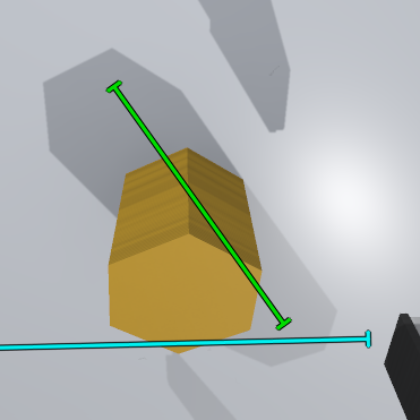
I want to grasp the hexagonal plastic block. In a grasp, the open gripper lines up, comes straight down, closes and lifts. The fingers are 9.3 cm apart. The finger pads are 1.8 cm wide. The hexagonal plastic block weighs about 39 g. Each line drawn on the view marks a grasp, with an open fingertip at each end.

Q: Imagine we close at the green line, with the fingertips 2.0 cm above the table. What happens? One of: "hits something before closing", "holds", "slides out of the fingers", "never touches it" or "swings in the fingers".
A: holds
